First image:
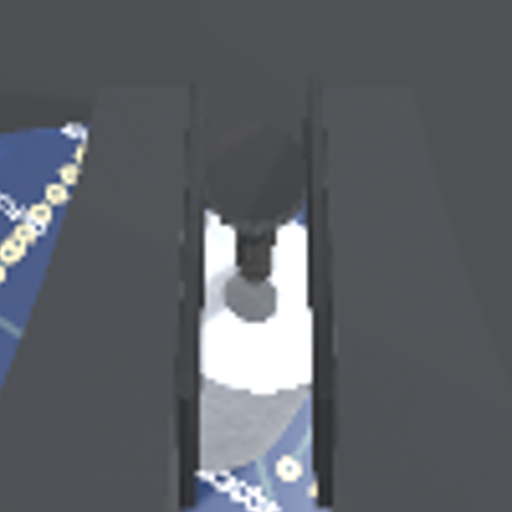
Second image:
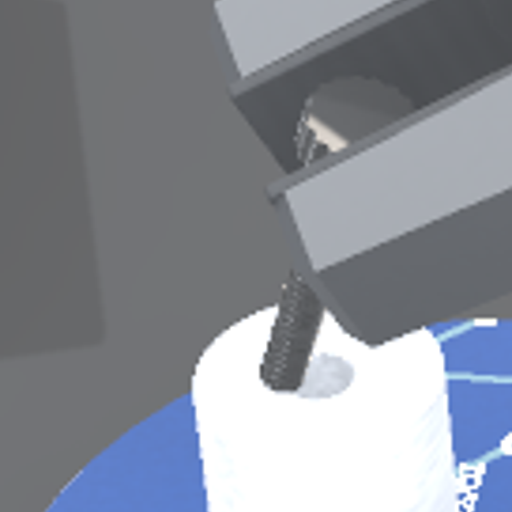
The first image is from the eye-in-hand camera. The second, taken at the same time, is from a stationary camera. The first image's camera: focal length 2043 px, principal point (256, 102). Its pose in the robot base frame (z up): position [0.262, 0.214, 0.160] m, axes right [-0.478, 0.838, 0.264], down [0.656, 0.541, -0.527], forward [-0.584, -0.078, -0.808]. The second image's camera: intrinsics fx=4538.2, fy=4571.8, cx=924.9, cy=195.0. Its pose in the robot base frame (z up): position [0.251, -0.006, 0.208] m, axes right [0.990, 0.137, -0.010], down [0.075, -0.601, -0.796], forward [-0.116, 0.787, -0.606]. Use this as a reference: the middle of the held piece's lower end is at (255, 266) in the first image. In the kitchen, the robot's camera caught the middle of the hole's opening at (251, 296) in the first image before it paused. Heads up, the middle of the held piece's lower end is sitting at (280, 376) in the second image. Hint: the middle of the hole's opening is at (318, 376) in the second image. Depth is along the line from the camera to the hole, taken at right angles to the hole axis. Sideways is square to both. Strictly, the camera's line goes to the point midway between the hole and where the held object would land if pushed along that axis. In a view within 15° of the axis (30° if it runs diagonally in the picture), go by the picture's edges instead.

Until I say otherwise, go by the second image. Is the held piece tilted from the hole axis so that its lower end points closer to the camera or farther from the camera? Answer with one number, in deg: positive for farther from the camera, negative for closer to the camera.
12.4

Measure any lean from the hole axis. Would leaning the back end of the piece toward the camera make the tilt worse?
Yes

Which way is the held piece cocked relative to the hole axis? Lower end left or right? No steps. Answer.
left

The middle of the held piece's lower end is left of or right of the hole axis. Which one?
left

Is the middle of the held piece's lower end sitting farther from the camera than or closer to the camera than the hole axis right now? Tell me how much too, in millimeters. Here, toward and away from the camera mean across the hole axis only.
0 mm
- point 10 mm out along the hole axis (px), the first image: (287, 235)
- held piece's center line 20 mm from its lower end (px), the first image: (255, 190)
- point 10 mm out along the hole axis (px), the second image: (304, 251)
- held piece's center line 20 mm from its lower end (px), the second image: (349, 166)
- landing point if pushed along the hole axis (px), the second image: (281, 384)
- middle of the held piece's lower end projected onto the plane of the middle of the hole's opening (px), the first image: (253, 269)
